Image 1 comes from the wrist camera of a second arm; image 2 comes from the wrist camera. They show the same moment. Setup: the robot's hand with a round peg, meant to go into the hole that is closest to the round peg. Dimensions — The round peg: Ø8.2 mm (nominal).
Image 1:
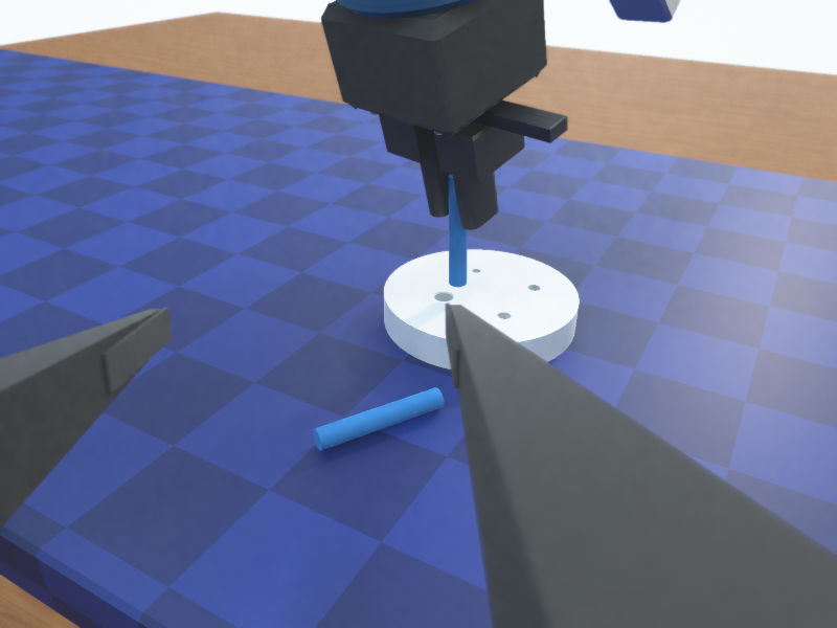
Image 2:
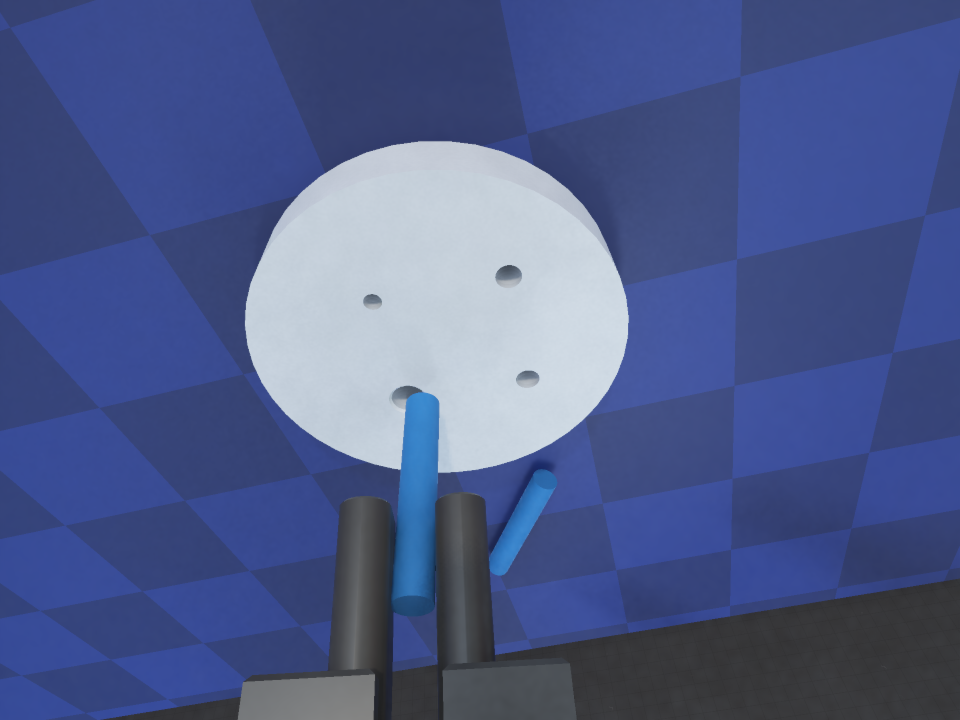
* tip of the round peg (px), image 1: (457, 282)
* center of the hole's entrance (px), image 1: (443, 296)
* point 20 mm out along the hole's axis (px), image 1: (445, 257)
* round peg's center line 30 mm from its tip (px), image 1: (458, 222)
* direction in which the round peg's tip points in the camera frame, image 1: [0.03, 0.85, 0.52]
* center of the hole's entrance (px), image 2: (408, 399)
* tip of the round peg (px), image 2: (422, 404)
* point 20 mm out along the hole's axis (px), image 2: (404, 458)
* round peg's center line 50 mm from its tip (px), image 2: (412, 599)
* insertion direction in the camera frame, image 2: [-0.05, -0.64, 0.77]
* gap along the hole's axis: 6.8 mm
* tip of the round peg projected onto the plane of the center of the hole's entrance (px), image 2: (423, 385)
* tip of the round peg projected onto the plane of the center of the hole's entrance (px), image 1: (457, 295)
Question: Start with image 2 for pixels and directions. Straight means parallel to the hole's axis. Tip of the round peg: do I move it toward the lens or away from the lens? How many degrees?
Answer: Away from the lens, 2°
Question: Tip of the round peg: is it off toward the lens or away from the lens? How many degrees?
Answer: Toward the lens, 2°
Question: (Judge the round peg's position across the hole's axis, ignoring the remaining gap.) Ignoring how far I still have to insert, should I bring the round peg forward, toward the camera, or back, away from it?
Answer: I should bring it back.
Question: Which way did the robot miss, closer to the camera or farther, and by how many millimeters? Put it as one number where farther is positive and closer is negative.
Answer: -5.2 mm
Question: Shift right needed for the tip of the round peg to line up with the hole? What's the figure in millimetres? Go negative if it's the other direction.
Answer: -3.7
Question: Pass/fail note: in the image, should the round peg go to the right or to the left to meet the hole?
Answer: To the left
